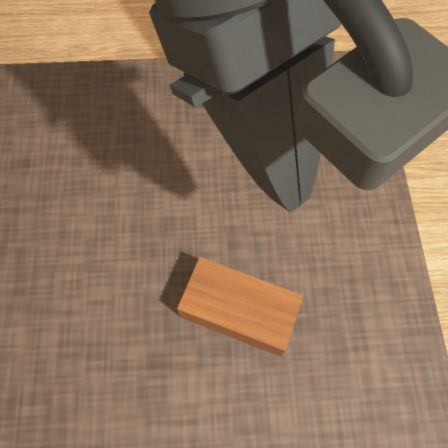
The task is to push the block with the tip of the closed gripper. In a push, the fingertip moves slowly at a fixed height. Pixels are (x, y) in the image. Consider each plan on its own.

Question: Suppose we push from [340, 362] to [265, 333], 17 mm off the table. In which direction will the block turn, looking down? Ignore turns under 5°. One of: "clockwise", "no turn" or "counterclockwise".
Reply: clockwise

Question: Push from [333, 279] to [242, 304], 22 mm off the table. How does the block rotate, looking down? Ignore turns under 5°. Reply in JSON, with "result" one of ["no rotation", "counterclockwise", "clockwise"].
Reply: {"result": "clockwise"}

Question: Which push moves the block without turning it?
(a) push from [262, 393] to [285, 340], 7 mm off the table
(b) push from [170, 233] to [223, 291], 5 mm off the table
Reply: (b)

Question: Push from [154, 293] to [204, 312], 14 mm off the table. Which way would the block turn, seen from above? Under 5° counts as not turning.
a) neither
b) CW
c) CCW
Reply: c

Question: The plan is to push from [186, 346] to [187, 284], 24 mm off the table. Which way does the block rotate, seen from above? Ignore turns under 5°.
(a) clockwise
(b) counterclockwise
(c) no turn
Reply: a

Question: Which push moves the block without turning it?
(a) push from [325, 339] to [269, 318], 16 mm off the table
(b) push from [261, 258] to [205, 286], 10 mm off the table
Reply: (a)
